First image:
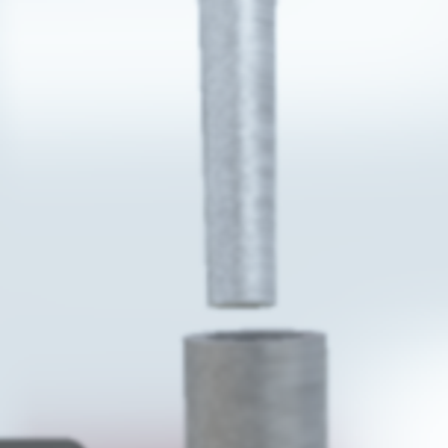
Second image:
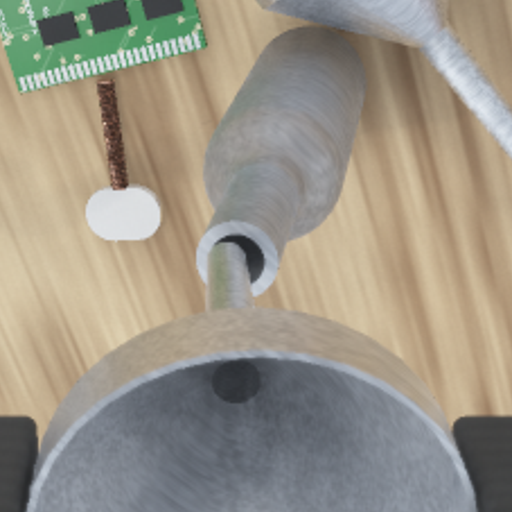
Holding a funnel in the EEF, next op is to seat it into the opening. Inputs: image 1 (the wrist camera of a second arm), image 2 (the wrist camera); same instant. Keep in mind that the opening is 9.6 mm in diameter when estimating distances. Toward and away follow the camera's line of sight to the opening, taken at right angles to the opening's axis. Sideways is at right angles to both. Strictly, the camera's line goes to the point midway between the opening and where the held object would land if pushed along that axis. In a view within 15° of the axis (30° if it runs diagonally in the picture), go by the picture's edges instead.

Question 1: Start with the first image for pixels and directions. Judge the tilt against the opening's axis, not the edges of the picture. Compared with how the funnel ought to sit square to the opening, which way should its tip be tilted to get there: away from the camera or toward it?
Away from the camera
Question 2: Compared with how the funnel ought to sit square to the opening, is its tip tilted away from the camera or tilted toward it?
Toward it
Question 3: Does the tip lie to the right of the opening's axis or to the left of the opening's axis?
Left
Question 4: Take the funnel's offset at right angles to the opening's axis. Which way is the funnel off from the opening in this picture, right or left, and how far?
Left, 1.2 mm
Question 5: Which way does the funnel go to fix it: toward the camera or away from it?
Away from the camera, 1.3 mm.
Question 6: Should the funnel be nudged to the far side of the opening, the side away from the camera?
Yes
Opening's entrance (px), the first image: (254, 336)
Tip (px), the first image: (241, 305)
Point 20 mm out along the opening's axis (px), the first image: (250, 127)
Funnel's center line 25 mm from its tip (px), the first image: (237, 47)
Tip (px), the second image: (226, 260)
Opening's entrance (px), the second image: (236, 261)
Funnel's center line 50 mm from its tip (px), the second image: (238, 407)
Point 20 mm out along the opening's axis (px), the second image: (217, 309)
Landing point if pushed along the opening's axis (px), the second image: (229, 254)
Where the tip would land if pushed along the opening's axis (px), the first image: (242, 337)
